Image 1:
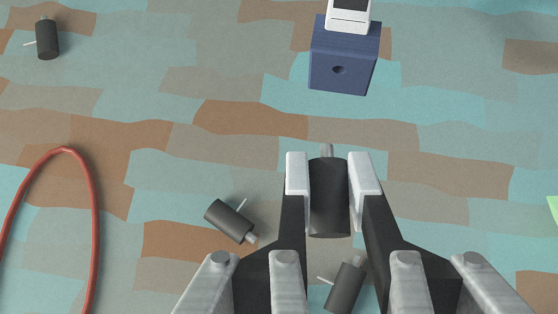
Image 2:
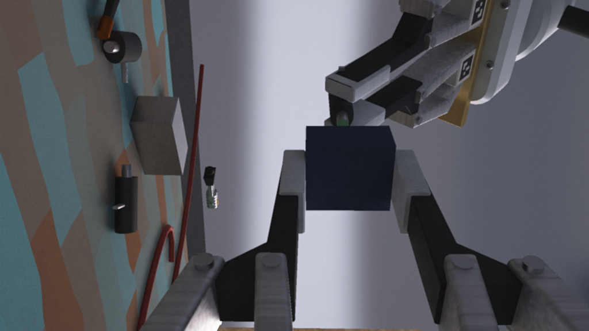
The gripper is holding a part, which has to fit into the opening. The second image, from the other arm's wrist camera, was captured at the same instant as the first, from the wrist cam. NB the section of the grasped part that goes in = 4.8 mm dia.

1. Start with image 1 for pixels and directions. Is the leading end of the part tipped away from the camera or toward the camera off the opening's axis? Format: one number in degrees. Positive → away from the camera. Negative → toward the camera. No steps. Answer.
-1

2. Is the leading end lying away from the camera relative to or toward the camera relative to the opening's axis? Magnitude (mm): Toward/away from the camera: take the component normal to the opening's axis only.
Away, 3.3 mm

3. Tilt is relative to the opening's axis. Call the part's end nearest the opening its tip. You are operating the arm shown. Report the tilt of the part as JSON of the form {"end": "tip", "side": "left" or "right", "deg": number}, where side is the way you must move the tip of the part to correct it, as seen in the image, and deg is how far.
{"end": "tip", "side": "right", "deg": 9}

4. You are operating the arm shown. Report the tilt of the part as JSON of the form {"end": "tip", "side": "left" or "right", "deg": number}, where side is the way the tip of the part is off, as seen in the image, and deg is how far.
{"end": "tip", "side": "left", "deg": 9}

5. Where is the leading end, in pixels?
[326, 145]

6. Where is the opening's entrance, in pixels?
[339, 69]

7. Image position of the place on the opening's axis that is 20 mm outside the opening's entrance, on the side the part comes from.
[332, 117]

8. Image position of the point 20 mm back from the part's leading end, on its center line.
[328, 200]

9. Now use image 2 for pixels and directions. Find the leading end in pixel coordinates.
[342, 123]

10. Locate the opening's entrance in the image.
[357, 157]

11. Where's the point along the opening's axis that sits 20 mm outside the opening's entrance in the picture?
[352, 133]

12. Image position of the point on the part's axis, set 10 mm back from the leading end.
[341, 110]

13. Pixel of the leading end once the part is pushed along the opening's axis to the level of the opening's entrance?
[347, 158]

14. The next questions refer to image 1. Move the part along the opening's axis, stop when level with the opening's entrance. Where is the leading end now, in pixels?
[337, 74]
